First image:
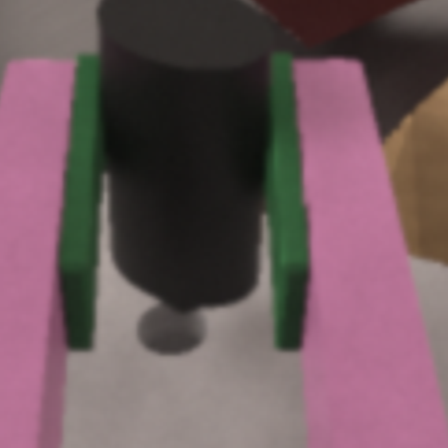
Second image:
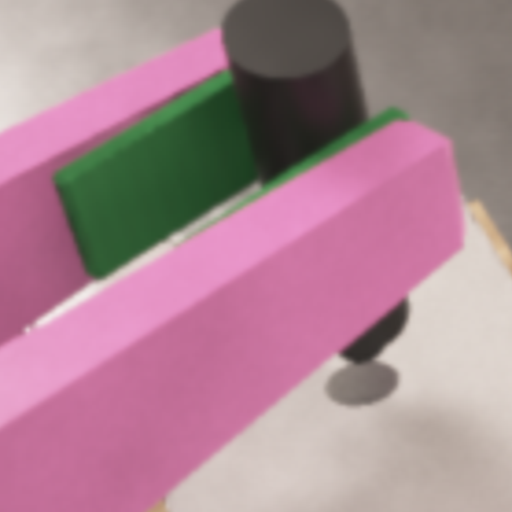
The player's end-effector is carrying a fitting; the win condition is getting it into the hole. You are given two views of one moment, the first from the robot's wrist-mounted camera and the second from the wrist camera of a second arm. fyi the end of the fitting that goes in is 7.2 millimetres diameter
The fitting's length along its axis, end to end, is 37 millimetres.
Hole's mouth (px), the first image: [172, 328]
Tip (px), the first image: [184, 296]
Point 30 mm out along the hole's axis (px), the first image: [152, 116]
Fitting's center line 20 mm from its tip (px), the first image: [184, 164]
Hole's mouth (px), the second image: [362, 383]
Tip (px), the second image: [362, 348]
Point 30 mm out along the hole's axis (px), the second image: [308, 129]
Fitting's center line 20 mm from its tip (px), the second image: [323, 189]
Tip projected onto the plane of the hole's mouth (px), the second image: [371, 389]
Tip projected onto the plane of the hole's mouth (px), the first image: [187, 328]
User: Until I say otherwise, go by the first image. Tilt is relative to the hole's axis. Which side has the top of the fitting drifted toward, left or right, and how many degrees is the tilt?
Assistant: Right, 3°
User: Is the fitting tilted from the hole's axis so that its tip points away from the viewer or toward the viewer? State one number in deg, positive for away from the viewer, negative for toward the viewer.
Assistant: 4
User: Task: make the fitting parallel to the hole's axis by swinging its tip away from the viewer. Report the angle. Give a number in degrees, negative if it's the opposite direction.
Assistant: -4
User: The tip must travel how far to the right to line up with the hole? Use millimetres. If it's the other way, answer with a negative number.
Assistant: -2
